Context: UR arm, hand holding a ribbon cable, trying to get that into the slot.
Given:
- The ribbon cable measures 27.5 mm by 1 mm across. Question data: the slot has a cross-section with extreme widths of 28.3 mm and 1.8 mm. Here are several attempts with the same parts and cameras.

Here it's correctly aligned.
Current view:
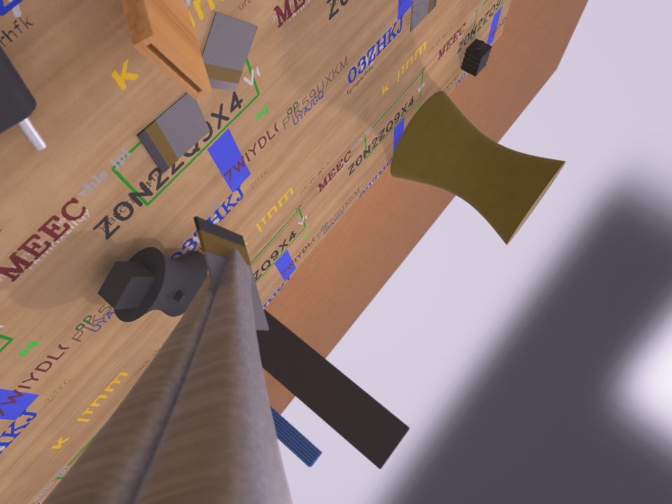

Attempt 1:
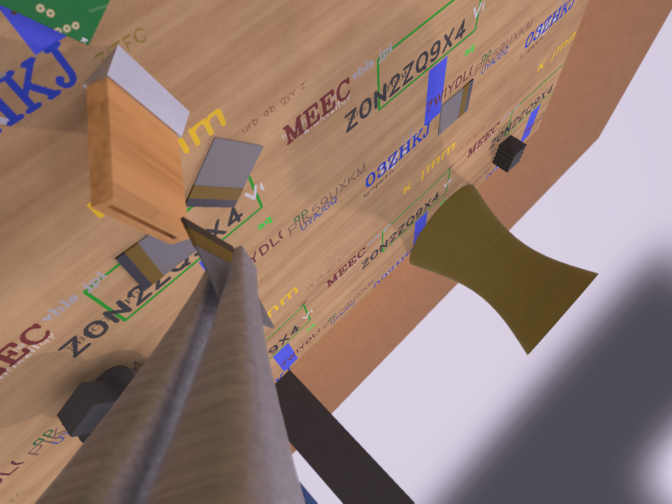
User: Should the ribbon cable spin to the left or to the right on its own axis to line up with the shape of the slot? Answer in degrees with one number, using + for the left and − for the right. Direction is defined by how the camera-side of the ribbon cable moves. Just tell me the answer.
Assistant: 0.0
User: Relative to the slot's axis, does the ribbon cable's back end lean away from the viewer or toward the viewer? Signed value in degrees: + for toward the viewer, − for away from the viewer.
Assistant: 11.0
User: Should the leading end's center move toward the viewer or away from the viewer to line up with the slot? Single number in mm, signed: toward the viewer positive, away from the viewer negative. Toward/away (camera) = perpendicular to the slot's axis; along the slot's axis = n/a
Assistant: 2.5
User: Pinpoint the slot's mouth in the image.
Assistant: (145,224)
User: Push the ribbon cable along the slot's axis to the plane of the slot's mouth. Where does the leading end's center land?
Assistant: (207,223)
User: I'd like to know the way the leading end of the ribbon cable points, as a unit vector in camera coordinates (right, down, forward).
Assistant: [-0.49, -0.78, 0.40]
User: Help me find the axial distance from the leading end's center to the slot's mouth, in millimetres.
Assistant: 3.3

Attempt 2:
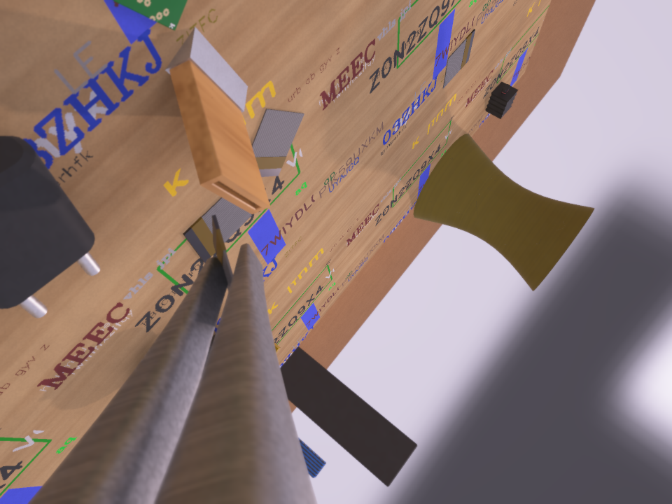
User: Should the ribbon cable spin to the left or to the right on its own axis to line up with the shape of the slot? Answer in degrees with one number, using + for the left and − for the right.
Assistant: 28.5
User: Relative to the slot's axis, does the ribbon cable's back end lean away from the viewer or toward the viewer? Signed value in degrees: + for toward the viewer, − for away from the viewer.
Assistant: -4.4
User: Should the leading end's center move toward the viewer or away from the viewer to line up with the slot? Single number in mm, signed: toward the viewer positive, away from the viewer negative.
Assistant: -2.6
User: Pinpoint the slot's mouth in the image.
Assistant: (238,196)
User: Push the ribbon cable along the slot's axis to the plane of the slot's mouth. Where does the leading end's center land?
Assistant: (206,201)
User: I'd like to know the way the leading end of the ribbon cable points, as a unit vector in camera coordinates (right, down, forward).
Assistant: [-0.32, -0.93, 0.17]
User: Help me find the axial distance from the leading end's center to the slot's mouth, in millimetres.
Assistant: 9.4

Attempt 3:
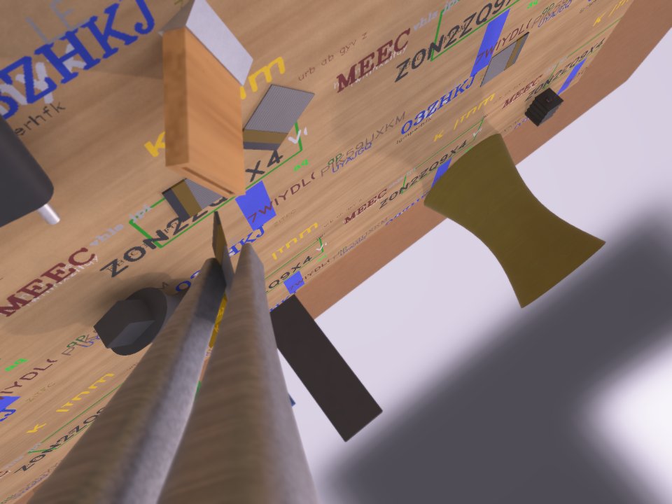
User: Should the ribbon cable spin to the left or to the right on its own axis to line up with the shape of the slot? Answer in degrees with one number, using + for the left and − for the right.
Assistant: 31.2
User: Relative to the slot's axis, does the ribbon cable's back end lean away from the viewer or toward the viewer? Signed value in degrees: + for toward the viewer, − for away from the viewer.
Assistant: 8.6
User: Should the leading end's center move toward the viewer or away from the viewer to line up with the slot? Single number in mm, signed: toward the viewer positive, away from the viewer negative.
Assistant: 2.9
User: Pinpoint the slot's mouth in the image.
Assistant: (209,182)
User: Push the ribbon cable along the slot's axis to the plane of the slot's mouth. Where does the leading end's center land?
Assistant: (212,185)
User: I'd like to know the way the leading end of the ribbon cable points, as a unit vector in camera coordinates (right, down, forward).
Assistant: [-0.31, -0.92, 0.24]
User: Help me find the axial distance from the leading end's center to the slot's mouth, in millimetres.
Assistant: 13.5

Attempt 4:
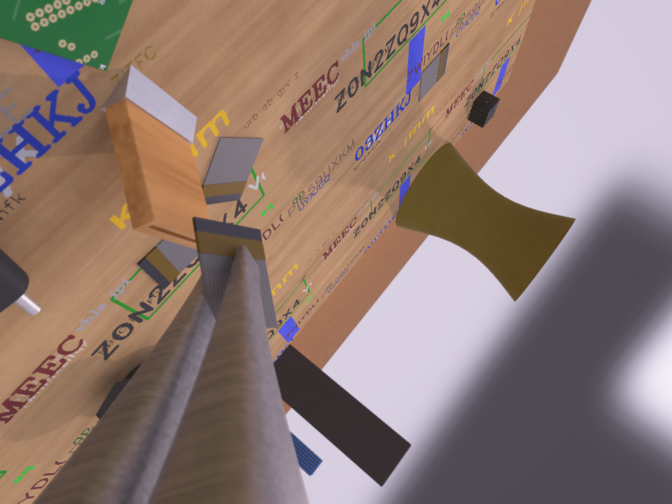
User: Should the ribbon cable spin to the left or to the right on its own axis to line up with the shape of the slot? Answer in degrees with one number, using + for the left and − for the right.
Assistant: -15.1
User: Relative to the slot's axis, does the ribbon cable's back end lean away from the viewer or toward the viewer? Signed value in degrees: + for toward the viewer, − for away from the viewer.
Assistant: -3.0
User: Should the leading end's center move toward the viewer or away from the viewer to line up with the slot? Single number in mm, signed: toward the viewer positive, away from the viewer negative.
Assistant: -7.3
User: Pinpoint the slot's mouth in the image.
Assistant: (179,236)
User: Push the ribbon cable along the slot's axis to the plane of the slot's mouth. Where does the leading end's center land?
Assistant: (226,216)
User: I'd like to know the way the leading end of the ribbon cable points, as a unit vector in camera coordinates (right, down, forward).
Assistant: [-0.21, -0.95, 0.21]
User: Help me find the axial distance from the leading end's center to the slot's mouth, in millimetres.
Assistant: 2.5

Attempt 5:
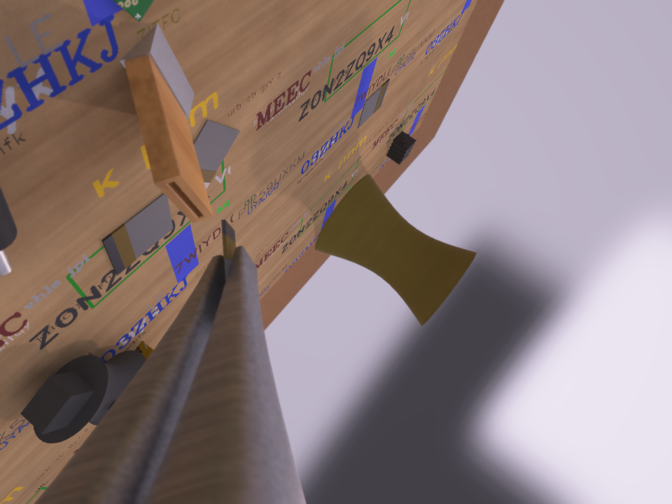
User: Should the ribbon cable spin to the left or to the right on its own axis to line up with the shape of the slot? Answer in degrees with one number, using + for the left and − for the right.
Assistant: 5.1
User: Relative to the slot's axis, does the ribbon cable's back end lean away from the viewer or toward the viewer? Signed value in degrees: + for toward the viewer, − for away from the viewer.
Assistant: -13.8
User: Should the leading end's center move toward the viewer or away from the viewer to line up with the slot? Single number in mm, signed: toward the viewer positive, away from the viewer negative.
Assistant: -1.6
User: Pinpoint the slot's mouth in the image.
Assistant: (187,201)
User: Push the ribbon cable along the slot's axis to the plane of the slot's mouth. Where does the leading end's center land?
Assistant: (219,192)
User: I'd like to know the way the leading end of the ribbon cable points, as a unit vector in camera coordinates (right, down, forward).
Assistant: [-0.07, -1.00, 0.05]
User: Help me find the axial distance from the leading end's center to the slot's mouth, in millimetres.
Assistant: 10.8
